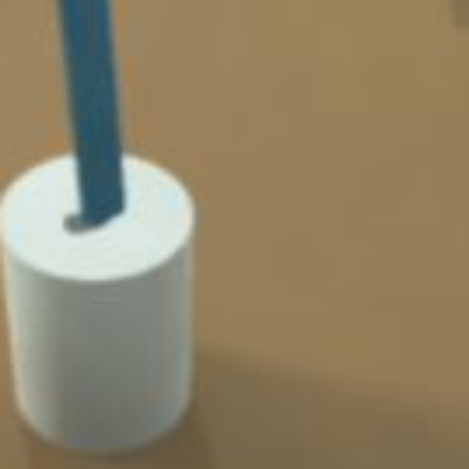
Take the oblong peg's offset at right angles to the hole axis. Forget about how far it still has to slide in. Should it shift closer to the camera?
No
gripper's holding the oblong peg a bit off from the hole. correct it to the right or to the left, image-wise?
to the left
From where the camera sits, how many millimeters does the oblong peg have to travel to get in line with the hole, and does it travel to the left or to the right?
2.9 mm, to the left
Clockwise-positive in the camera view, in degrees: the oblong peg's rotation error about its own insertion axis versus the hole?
-16°
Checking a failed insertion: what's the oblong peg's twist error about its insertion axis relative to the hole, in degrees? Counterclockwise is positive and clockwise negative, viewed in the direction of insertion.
16°
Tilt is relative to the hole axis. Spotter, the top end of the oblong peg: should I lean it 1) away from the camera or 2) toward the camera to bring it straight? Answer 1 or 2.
2
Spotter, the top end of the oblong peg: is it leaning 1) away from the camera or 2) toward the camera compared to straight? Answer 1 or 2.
1
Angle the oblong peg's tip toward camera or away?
away
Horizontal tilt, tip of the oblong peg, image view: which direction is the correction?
Left
